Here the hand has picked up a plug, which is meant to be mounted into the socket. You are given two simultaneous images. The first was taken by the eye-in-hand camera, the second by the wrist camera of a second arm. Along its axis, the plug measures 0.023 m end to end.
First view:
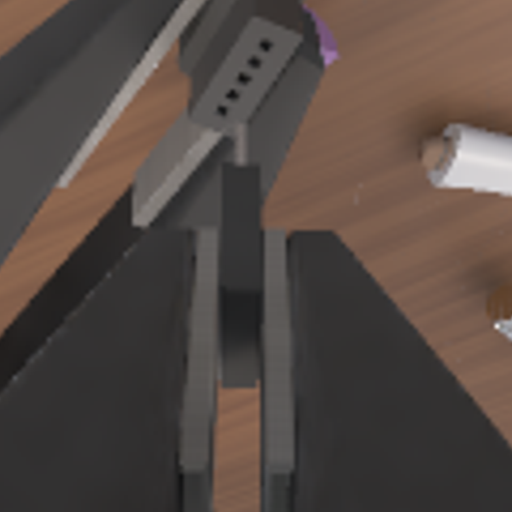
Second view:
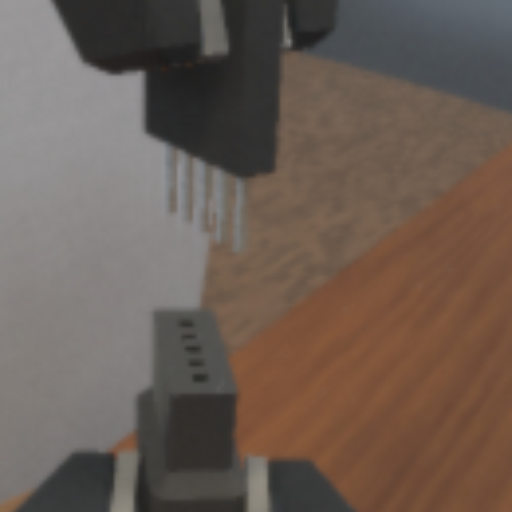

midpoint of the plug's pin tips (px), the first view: (240, 166)
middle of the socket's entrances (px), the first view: (243, 79)
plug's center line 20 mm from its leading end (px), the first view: (240, 316)
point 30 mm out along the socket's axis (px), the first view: (242, 288)
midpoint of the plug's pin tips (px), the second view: (204, 230)
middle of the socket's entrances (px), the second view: (192, 348)
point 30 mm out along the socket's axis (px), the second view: (202, 22)
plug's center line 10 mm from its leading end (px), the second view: (207, 118)
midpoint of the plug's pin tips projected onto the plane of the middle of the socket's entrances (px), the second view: (199, 356)
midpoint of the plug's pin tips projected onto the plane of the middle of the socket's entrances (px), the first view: (241, 89)

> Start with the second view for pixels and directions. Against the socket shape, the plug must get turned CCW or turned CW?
CW

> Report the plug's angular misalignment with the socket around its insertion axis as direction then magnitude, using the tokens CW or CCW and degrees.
CCW 27

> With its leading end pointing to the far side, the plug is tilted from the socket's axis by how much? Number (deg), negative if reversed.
-1

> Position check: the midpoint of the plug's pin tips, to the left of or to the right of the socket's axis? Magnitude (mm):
right, 0.6 mm

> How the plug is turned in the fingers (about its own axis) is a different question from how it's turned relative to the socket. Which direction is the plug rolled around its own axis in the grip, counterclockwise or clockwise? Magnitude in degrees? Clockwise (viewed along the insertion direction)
0°

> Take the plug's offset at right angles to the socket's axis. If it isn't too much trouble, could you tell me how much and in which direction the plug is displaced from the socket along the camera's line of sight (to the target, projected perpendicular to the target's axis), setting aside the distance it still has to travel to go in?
1.3 mm toward the camera

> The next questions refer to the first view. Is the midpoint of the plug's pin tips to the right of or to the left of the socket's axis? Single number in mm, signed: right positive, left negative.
-0.3
